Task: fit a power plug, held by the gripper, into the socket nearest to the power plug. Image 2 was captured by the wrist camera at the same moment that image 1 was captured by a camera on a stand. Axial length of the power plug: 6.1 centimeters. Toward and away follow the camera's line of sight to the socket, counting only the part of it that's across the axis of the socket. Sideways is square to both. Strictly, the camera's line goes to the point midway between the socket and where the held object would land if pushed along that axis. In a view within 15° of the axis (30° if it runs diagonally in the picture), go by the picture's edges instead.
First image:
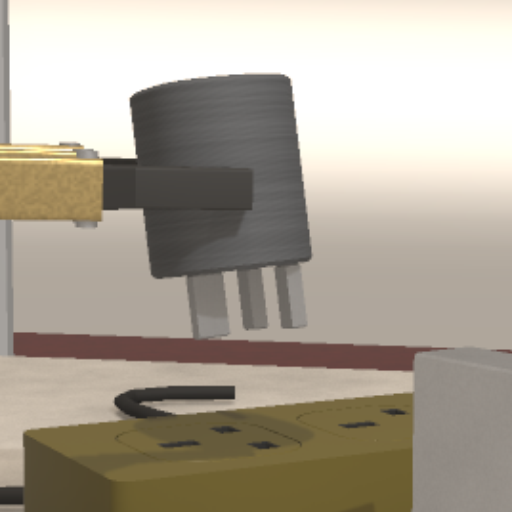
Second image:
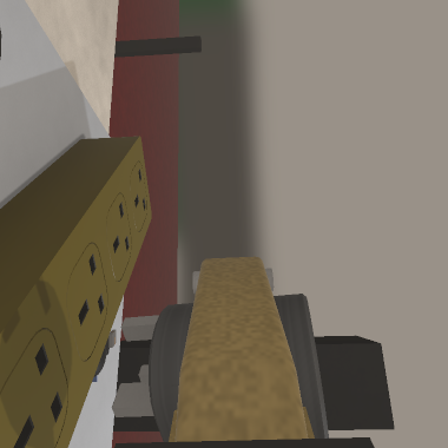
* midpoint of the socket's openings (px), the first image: x=208, y=441
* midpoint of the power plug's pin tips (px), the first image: x=240, y=333
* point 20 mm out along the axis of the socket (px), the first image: x=208, y=360
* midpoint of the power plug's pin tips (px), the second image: x=124, y=378
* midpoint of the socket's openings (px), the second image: x=36, y=412
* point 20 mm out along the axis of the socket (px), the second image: x=100, y=411
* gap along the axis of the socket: 25.6 mm
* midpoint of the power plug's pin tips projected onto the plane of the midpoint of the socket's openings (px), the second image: x=48, y=379
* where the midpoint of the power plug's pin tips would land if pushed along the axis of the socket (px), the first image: x=240, y=435

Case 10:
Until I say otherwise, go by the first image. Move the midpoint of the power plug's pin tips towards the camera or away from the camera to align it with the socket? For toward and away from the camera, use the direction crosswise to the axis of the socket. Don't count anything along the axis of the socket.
towards

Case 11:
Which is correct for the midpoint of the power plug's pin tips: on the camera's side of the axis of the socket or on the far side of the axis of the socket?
far side

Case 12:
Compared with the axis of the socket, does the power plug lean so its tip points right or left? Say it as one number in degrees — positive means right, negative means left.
7

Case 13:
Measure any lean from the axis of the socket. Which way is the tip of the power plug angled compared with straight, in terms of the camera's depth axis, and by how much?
Toward the camera, 5°

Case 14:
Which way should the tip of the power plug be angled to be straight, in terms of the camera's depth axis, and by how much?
Away from the camera, 5°

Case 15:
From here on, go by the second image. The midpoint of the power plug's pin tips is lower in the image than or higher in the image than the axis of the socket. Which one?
higher

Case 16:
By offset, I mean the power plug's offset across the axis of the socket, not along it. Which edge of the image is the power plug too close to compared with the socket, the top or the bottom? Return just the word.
top

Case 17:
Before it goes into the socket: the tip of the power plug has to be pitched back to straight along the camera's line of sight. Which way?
Toward the lens

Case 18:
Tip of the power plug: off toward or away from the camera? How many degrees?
Away, 9°
